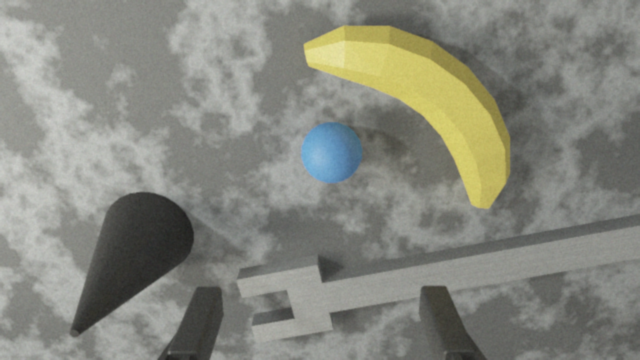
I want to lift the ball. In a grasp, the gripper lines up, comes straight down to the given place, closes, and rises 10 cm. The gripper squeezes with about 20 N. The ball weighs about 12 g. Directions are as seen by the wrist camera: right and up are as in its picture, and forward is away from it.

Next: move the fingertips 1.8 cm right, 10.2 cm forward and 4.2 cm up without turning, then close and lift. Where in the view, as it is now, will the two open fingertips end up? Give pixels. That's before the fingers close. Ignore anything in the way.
(291, 182) and (413, 181)

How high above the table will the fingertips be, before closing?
1.1 cm

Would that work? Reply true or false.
false

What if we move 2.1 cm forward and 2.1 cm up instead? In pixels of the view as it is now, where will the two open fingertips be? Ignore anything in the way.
(234, 235) and (408, 234)

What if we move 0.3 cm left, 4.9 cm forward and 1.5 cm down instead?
(238, 306) and (390, 305)

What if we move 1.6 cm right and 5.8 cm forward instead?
(281, 269) and (426, 269)

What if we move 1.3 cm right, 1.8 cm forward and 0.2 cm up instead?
(264, 283) and (441, 283)

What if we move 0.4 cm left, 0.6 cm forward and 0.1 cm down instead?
(214, 299) and (403, 298)

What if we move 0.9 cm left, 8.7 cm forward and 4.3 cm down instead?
(240, 339) and (369, 339)

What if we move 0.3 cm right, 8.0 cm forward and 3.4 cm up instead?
(261, 197) and (393, 197)
